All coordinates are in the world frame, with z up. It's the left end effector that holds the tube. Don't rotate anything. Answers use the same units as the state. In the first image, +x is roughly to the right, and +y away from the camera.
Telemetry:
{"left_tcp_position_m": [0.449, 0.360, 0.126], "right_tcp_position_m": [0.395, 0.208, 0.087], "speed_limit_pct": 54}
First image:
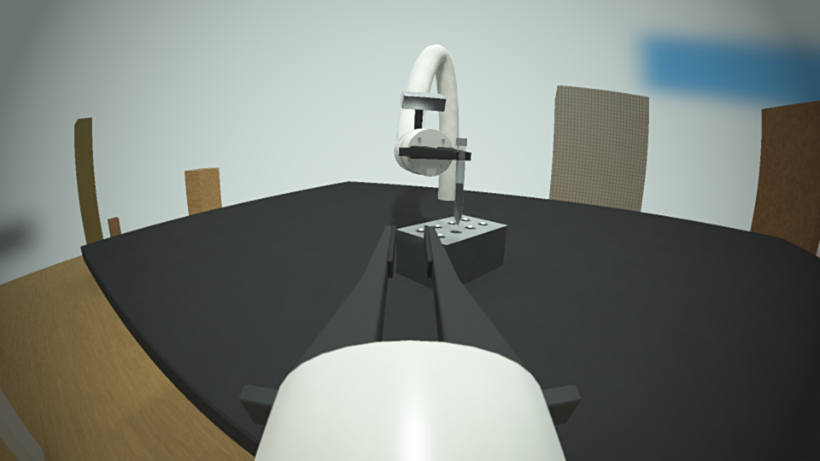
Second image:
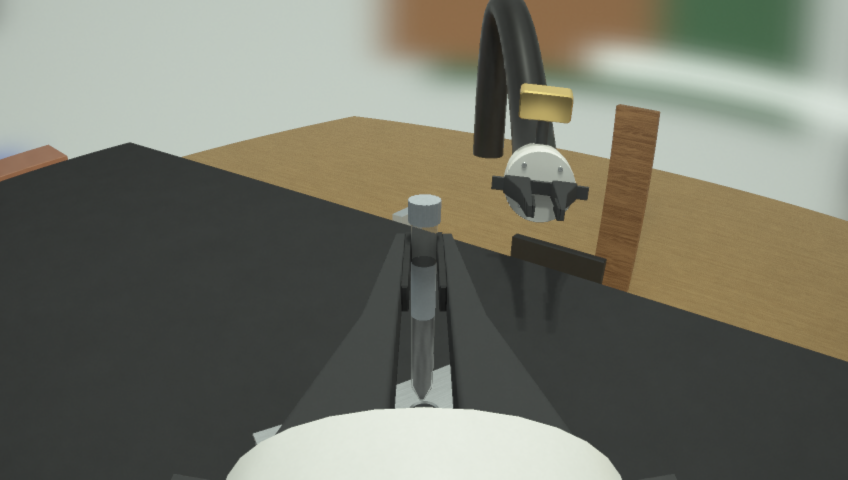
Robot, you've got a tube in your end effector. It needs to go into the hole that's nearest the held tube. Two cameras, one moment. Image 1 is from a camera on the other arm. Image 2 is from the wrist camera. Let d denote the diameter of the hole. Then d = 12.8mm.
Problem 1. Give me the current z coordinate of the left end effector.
0.126
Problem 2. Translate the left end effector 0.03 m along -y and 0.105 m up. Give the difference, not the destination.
[0.000, -0.030, 0.105]
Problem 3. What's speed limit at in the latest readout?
54%
